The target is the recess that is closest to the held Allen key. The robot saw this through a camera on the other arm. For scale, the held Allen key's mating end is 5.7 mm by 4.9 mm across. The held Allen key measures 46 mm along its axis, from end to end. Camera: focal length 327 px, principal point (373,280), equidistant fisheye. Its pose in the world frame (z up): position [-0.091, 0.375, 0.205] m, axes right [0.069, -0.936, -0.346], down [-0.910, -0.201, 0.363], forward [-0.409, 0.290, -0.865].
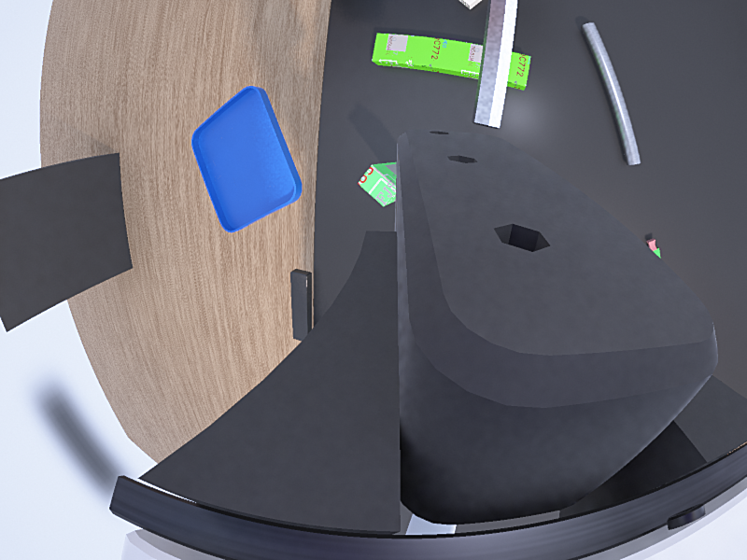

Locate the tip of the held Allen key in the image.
(485,126)
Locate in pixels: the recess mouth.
(462,159)
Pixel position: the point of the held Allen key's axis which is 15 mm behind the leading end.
(496,52)
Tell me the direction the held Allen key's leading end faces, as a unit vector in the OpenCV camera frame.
[-0.10, 0.85, 0.52]
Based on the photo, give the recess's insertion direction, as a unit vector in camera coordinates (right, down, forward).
[0.00, 0.82, 0.57]
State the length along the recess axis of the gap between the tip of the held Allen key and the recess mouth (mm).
6.8
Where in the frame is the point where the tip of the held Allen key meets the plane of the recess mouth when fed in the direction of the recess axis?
(481,159)
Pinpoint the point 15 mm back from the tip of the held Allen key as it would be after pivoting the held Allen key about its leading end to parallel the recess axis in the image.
(490,50)
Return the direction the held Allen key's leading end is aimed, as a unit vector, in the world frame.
[-0.99, 0.07, -0.10]
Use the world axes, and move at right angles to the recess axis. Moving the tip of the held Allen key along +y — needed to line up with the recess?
yes
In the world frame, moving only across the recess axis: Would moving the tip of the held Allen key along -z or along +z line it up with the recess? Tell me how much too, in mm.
2.3 mm +z
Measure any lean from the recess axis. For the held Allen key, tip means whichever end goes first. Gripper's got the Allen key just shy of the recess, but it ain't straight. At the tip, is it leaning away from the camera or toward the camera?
Toward
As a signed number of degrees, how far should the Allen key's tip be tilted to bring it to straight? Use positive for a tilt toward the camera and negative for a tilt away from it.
-5°
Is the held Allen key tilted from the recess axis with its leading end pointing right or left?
left
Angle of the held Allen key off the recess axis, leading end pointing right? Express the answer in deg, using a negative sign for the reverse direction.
-4
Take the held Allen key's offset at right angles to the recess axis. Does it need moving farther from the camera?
No.
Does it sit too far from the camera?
Yes.
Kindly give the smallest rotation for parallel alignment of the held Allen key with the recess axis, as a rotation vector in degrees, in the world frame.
[-1, -5, 4]
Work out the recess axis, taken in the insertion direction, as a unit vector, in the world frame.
[-0.98, 0.00, -0.19]
